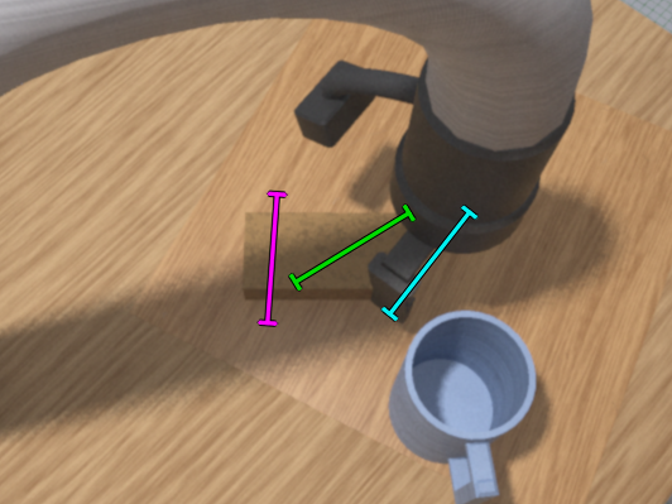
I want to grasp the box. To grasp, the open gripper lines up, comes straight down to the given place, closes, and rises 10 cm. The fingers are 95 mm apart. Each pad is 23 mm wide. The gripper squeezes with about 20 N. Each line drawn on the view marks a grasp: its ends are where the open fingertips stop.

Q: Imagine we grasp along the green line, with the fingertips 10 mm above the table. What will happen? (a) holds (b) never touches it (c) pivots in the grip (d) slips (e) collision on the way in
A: e
